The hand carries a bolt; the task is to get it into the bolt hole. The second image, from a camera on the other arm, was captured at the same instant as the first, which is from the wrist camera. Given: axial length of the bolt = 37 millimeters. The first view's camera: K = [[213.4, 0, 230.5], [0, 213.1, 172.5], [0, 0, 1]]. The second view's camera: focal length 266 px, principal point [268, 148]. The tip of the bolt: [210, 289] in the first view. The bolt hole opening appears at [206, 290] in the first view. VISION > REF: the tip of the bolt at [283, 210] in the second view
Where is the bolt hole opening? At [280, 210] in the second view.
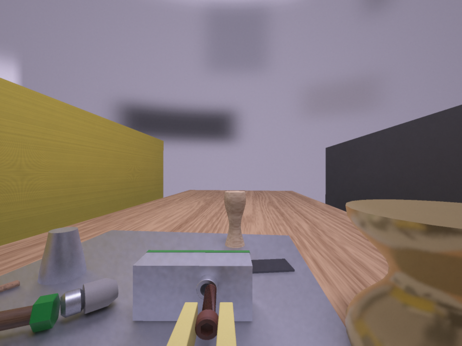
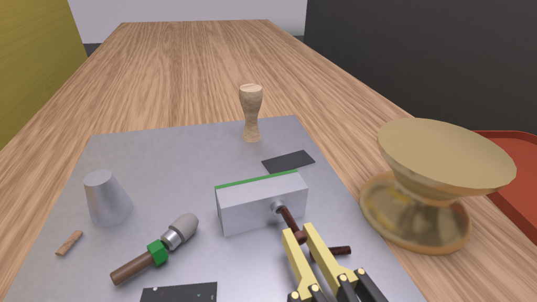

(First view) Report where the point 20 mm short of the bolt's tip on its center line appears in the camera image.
[208, 308]

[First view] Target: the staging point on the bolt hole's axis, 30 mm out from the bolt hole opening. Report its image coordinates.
[200, 320]

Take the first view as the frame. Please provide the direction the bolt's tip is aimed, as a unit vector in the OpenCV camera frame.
[-0.04, -0.01, 1.00]

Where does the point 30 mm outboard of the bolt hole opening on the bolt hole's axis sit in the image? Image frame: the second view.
[292, 235]

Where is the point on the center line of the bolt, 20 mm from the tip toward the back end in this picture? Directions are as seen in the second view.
[292, 226]

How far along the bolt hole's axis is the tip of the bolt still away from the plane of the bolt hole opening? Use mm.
1.6 mm

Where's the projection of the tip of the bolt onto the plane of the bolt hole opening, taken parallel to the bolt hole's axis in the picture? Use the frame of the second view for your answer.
[283, 209]

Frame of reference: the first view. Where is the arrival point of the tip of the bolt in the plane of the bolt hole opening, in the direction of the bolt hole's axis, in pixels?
[211, 288]

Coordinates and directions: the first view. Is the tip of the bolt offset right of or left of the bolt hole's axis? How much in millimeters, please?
2.7 mm right

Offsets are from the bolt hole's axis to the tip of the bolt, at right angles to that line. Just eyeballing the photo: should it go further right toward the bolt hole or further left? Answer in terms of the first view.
It should go further left.

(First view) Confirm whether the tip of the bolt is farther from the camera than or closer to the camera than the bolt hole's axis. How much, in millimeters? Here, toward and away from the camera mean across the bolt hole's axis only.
1.6 mm closer

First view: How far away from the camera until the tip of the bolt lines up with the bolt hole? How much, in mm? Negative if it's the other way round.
1.6

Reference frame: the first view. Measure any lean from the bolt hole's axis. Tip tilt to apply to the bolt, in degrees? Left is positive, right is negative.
-2°

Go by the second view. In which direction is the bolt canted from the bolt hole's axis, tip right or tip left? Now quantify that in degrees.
2 degrees left
